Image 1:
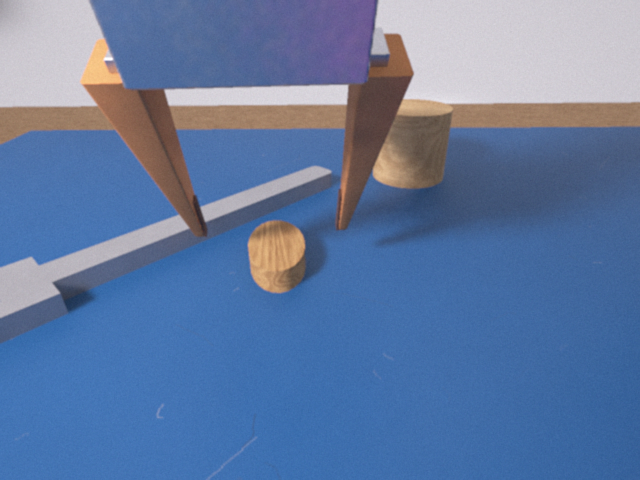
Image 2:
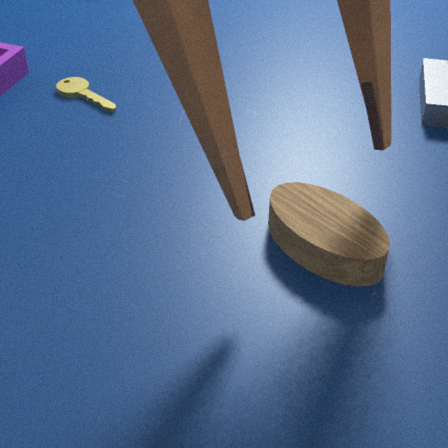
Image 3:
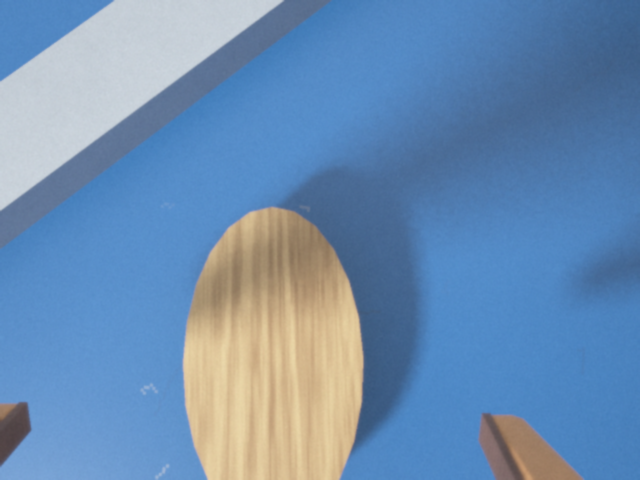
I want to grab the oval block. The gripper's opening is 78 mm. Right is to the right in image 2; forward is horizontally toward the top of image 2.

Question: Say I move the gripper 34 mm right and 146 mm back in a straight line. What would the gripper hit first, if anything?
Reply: The wooden cylinder
